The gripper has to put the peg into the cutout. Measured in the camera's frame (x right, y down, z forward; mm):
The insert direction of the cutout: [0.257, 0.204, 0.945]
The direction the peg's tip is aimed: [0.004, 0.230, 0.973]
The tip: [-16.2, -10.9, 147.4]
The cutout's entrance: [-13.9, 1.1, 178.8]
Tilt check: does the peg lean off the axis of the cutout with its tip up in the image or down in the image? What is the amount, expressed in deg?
1° down

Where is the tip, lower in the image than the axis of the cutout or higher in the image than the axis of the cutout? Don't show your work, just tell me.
higher

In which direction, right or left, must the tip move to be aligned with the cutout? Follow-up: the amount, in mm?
6.3 mm left

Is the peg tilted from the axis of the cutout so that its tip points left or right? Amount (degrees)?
15° left
